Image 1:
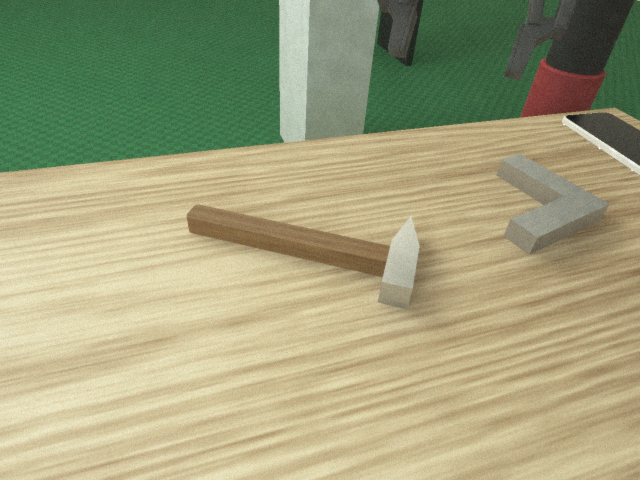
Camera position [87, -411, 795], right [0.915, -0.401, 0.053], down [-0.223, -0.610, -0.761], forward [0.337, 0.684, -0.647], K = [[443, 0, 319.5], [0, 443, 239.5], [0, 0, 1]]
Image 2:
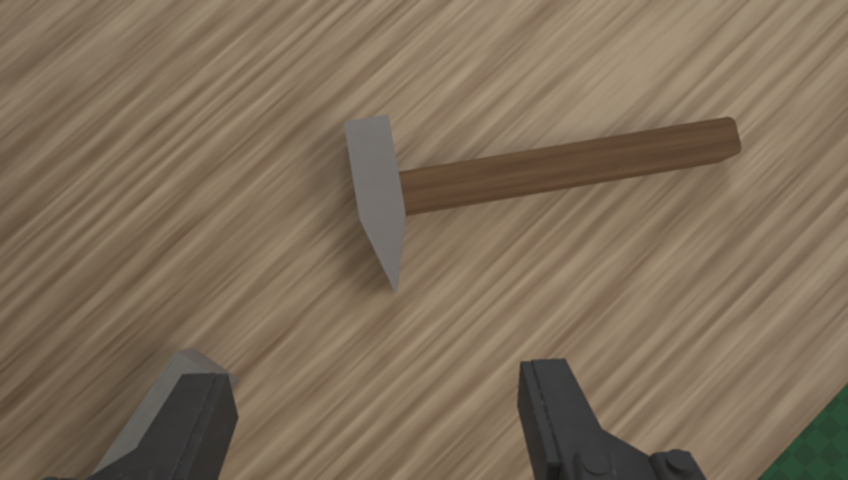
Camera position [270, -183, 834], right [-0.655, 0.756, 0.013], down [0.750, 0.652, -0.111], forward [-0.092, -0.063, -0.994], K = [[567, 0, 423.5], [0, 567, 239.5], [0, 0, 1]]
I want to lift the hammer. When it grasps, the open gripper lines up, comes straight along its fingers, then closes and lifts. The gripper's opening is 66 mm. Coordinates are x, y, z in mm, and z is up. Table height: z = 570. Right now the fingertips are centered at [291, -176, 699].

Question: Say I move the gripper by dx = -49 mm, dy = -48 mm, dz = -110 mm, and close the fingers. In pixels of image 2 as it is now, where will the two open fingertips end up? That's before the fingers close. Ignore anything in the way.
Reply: [309, 194] and [460, 189]

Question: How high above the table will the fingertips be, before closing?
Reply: 19 mm

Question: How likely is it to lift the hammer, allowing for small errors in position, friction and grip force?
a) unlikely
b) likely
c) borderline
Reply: b
